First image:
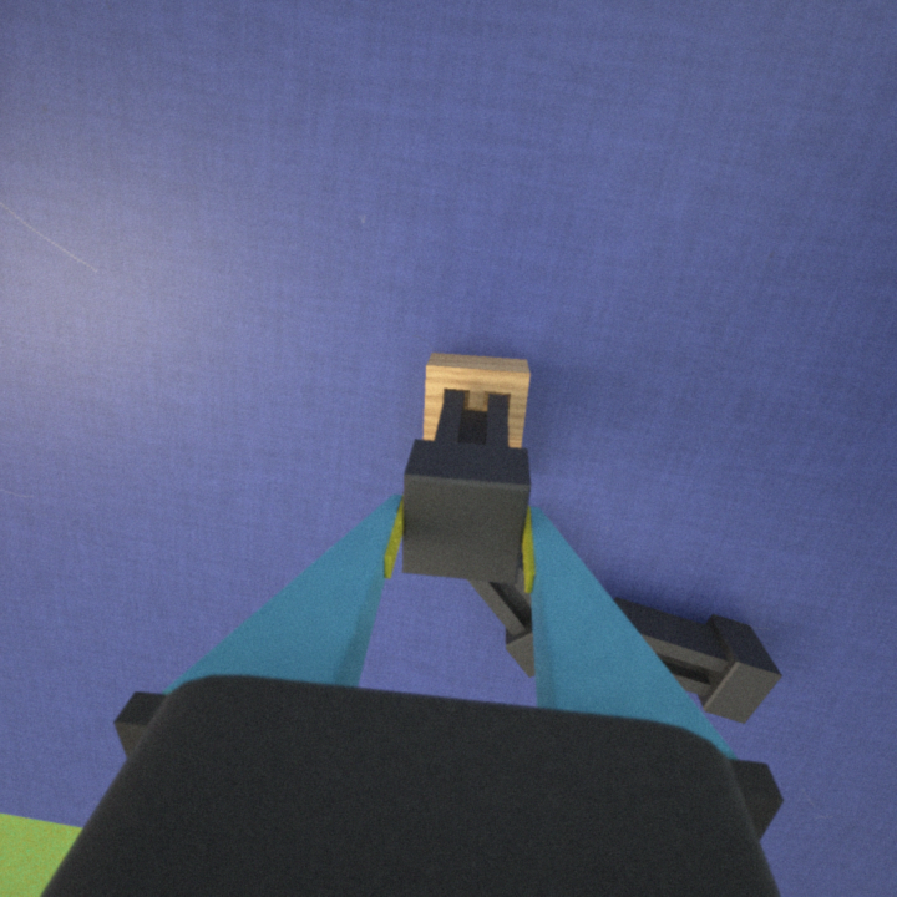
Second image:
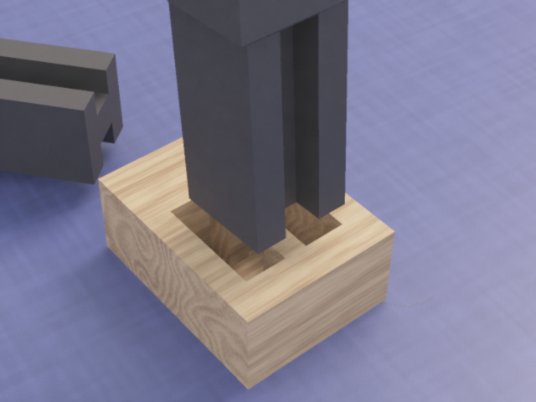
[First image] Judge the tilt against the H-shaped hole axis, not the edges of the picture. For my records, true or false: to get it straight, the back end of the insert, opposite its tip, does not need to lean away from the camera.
True
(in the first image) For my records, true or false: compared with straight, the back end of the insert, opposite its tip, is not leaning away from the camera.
False
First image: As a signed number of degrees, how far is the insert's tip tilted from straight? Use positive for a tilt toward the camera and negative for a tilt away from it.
+4°
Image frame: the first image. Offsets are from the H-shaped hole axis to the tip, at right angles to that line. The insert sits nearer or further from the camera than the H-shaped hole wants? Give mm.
Nearer, 3 mm.
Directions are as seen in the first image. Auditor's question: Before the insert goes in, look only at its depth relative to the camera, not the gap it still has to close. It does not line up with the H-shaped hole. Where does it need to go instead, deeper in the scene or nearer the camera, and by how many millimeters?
Deeper in the scene, 3 mm
